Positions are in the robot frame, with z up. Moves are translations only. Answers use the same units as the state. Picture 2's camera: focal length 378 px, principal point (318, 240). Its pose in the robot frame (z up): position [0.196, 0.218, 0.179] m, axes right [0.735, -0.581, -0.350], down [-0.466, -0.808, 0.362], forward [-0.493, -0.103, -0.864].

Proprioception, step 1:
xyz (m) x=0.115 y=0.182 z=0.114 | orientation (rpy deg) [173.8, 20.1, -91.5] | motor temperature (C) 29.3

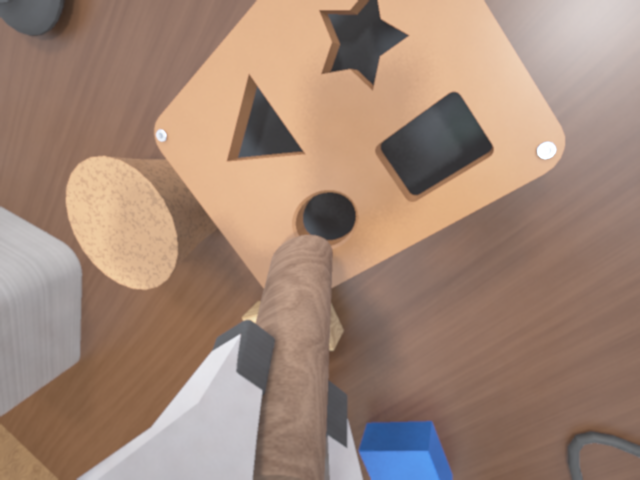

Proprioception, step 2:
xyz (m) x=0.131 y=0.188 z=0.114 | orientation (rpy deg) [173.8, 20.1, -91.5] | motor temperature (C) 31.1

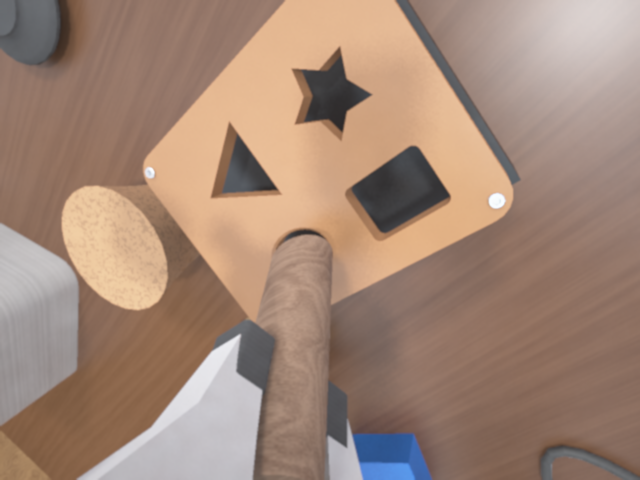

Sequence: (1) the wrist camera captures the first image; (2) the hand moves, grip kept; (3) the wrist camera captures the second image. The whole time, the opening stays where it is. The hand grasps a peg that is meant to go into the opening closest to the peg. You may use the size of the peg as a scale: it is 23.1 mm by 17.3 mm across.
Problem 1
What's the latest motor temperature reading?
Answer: 31.1 C

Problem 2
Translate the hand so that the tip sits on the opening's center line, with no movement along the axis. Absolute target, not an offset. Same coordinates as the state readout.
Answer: x=0.124 y=0.188 z=0.114
